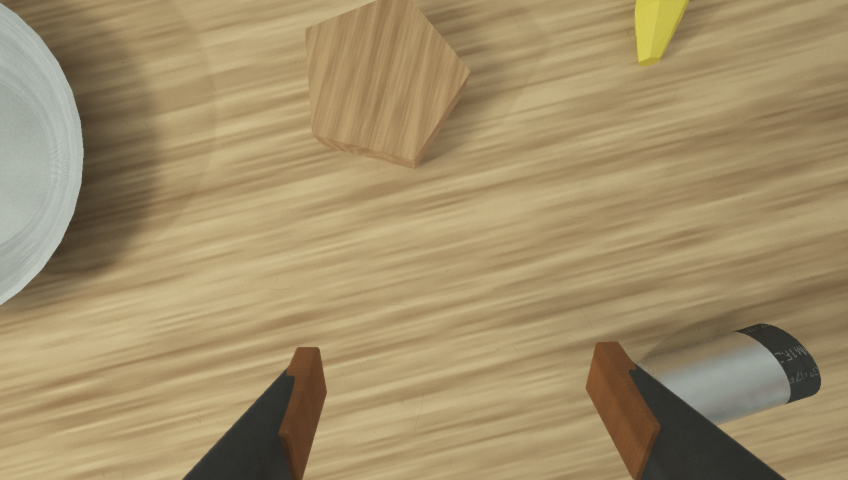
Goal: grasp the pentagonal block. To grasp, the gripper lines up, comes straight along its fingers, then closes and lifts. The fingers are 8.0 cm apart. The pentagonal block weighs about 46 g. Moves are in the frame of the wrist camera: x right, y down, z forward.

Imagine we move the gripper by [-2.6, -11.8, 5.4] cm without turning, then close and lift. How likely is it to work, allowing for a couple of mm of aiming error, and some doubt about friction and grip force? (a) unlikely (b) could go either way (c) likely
c

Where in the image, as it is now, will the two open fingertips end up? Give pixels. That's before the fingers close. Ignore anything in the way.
[299, 64] and [478, 62]
